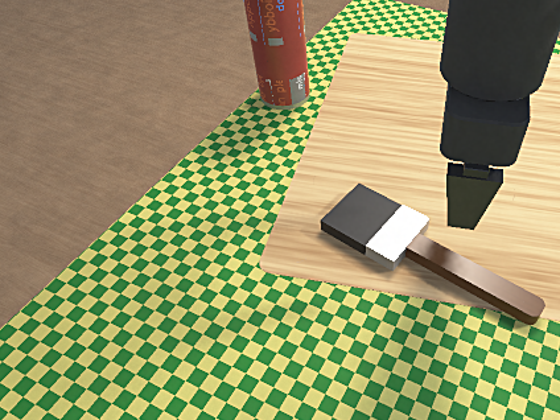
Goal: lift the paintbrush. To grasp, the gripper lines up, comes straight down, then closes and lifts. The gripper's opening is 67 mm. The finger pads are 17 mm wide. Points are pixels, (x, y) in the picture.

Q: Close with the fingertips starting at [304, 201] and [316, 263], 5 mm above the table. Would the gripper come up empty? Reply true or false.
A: true
